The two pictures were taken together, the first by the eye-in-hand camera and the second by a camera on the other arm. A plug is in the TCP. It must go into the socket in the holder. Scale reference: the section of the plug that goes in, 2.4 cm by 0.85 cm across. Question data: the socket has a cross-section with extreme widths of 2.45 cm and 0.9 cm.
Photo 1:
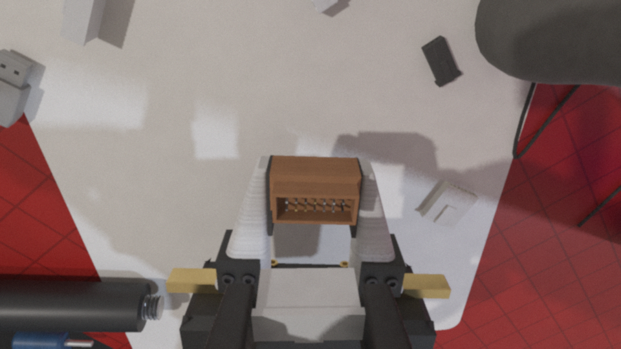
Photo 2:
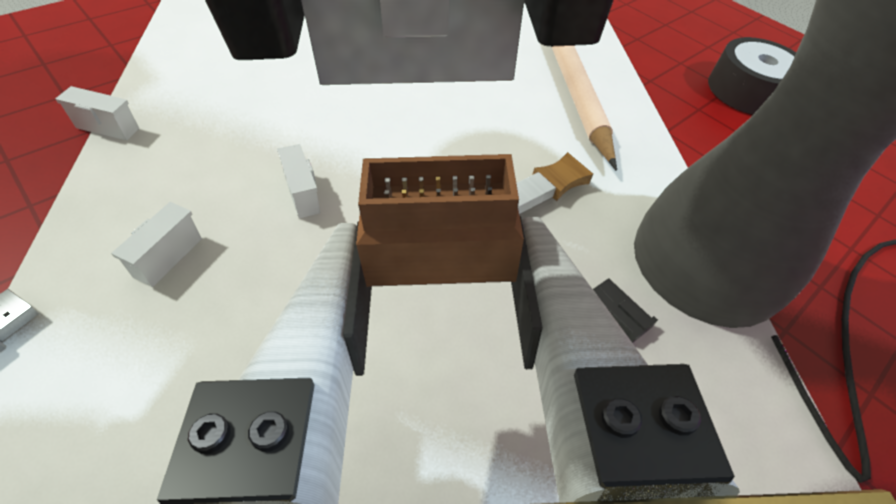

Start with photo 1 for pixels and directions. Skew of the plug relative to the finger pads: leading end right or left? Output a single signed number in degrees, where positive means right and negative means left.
-1
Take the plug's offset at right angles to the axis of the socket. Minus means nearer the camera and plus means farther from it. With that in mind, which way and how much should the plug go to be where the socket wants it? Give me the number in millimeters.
-4.5 mm
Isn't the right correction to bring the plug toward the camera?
Yes
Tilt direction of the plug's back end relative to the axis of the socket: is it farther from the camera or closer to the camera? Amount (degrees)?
0°
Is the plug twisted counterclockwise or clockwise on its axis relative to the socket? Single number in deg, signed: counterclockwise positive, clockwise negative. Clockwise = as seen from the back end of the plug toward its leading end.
1
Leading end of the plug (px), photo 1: (307, 279)
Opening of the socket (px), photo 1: (315, 209)
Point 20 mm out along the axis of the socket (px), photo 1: (316, 254)
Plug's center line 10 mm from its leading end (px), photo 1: (308, 310)
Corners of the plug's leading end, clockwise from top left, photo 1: (260, 267), (353, 266), (351, 289), (262, 290)
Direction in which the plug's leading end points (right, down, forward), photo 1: [-0.02, -0.51, 0.86]
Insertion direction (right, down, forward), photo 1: [0.00, -0.52, 0.85]
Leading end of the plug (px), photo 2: (417, 65)
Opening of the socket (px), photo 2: (438, 178)
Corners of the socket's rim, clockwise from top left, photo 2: (369, 162), (505, 158), (511, 194), (365, 198)
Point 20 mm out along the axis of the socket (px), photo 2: (434, 75)
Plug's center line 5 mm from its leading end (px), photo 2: (415, 27)
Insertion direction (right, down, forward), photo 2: [0.01, 0.61, 0.79]
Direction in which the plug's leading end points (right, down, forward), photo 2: [-0.01, 0.62, 0.78]
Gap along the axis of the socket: 24.4 mm
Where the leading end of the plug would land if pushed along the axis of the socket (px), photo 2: (425, 197)
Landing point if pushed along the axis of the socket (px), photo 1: (307, 221)
